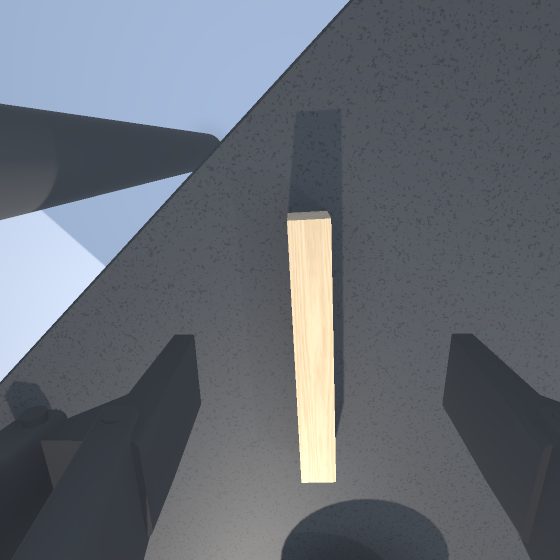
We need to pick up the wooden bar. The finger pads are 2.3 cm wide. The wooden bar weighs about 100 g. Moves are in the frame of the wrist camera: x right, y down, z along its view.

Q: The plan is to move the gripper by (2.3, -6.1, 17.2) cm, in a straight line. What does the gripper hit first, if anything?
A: The table

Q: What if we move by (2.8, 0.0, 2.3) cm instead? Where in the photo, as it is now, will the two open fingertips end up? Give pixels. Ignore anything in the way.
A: (292, 355) and (499, 354)

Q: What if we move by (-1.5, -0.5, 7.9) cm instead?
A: (200, 322) and (345, 322)

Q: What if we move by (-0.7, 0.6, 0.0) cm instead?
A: (172, 390) and (420, 391)

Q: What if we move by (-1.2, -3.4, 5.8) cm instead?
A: (197, 260) and (360, 258)
